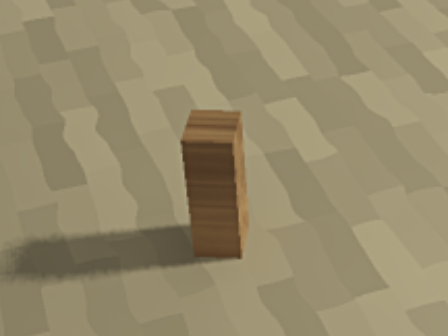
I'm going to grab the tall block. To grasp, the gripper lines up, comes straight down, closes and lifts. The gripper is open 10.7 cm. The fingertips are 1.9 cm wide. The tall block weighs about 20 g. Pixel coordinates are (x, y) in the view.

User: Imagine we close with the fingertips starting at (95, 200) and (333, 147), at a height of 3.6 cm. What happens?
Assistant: It's held firmly, and lifts cleanly.
